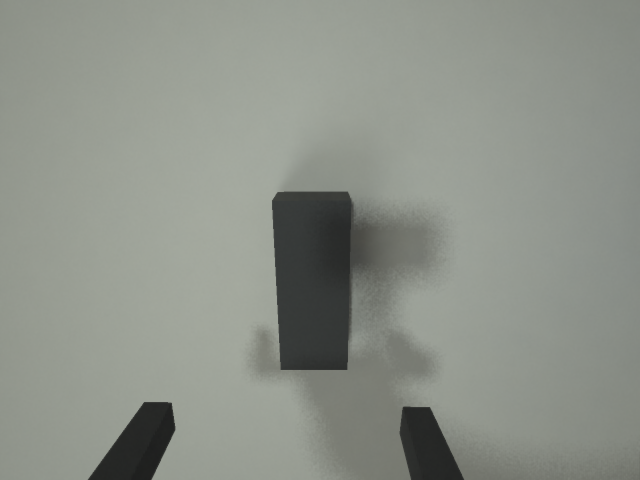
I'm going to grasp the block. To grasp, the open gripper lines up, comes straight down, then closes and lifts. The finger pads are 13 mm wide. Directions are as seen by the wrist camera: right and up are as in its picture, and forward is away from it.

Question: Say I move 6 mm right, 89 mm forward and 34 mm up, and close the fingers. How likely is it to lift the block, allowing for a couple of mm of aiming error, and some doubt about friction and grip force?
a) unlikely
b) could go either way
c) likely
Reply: b

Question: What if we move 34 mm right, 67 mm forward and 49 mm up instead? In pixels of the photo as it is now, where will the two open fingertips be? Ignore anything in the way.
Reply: (286, 264) and (434, 267)

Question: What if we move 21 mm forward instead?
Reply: (195, 390) and (389, 394)

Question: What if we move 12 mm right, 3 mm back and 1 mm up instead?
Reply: (203, 417) and (436, 421)

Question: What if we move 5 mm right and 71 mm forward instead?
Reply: (235, 352) and (379, 354)
